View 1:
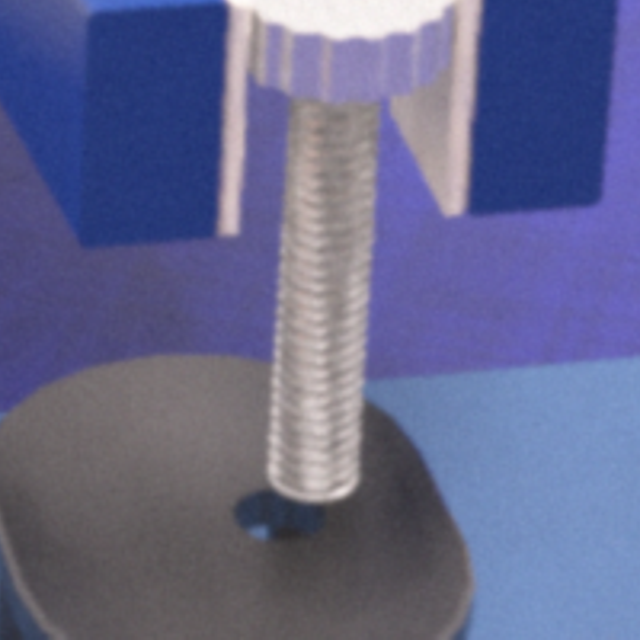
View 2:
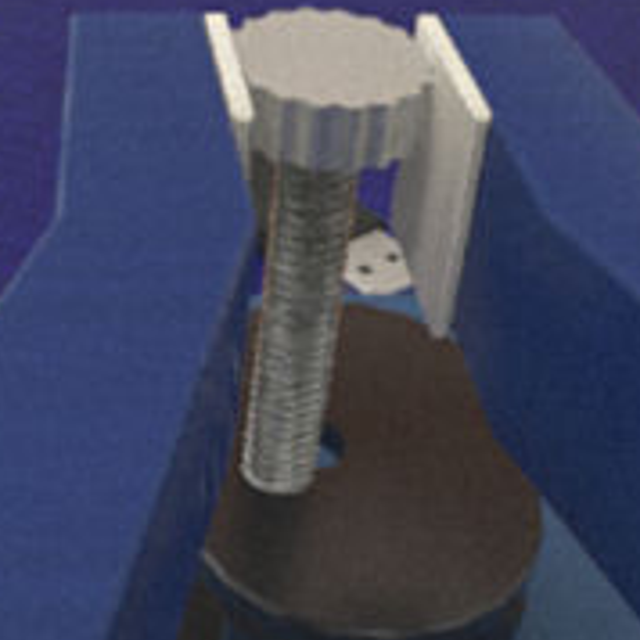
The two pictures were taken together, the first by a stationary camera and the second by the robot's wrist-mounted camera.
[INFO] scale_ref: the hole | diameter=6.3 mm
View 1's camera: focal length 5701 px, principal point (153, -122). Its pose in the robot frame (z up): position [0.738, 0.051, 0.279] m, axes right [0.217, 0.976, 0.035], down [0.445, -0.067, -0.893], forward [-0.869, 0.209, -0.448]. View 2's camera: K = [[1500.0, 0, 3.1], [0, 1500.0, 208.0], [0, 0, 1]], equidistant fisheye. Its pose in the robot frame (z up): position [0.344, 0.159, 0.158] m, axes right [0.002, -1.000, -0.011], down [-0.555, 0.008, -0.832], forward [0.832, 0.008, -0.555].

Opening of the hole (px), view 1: (279, 514)
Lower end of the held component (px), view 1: (312, 479)
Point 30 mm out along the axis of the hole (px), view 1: (301, 113)
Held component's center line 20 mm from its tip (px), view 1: (328, 219)
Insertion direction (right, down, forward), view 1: [-0.03, 0.89, 0.45]
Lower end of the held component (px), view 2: (278, 471)
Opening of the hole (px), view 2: (308, 442)
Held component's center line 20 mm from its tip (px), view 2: (305, 268)
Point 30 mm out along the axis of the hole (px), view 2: (353, 129)
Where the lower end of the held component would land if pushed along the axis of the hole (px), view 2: (278, 472)
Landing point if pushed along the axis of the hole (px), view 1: (312, 481)
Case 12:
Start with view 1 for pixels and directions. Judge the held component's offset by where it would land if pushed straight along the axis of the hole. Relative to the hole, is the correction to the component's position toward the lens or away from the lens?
Toward the lens
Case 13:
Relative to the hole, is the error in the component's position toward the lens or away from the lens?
Away from the lens
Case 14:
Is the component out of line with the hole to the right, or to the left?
right
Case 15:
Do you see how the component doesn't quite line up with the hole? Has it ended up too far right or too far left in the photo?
It's ended up too far right.
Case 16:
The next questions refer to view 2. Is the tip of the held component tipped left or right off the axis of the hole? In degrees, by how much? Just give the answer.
0°
